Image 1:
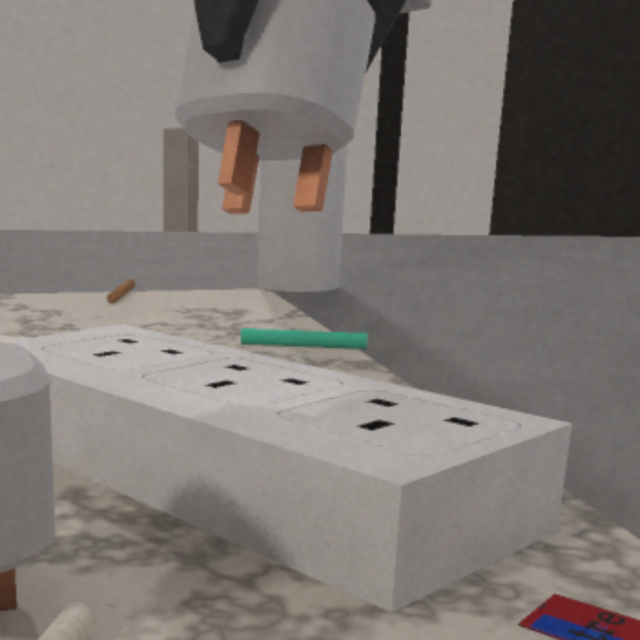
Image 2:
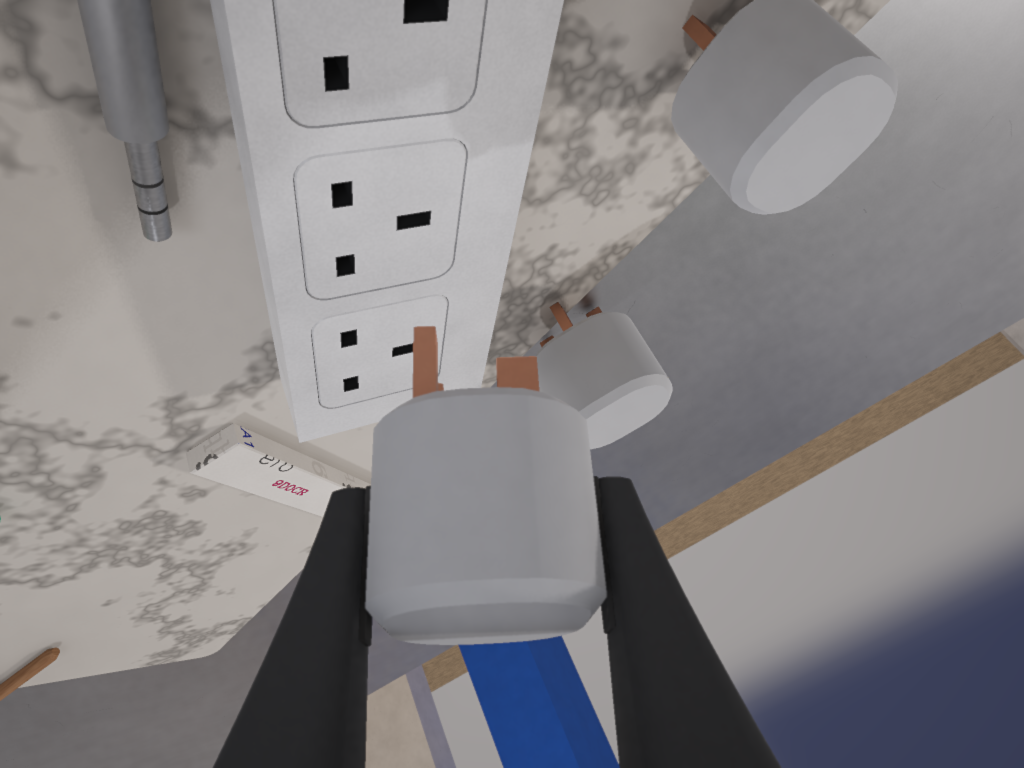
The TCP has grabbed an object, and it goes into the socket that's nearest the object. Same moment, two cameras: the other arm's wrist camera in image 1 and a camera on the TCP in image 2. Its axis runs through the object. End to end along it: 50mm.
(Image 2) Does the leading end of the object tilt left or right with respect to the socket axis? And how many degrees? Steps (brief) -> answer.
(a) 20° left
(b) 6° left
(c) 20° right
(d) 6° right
Leading end at (478, 361)
50 mm back along its center line: (487, 623)
If it were straight, that would be at (590, 595)
The difference has a component of 105.2 px left
At about 6.08 px/mm, that's 105.2 / 6.08 = 17.3 mm
Its rear end leans asin(17.3 / 50) = 20° that way, so its leading end points right
Answer: c
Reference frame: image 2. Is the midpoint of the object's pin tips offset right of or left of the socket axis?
right
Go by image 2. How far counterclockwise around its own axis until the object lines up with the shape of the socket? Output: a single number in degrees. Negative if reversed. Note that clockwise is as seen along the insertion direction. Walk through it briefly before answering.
Across its leading end, its midline runs from (420, 363) to (536, 359)
Matched to the socket, that would run from (420, 359) to (534, 364)
So it's rolled about 9° counterclockwise
Answer: -9
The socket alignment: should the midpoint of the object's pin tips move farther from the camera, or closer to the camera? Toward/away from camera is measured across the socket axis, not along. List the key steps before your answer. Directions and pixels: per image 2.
Image 2: leading end at (478, 361), socket at (383, 225)
Image 1: leading end at (250, 199), socket at (240, 379)
Let g be the gap along the axis, d the offset away from image 2's camera, and s the offset to the right in image 2
s ≈ 6.3 mm
In image 2 it looks 31.2 mm out along the axis: 0.71 g + 0.7 d - 0.02 s = 31.2
In image 1 it looks 1.2 mm across the axis (right is positive): -0.91 d - 0.42 s = 1.2
Solving: g = 48.3 mm, d = -4.2 mm
Answer: farther
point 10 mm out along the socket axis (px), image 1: (241, 343)
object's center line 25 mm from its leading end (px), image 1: (267, 101)
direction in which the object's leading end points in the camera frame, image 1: [-0.17, 0.98, 0.00]
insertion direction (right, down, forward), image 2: [-0.39, -0.78, 0.49]
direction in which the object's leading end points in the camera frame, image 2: [-0.05, -0.88, 0.48]
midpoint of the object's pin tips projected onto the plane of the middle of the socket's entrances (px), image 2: (402, 202)
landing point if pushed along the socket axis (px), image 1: (245, 386)
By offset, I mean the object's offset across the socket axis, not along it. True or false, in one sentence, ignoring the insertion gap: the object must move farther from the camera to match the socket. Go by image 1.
True, it must move farther from the camera.
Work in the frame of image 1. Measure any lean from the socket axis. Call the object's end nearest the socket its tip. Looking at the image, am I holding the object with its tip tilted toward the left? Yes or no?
Yes
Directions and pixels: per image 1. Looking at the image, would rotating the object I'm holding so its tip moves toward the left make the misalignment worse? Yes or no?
Yes
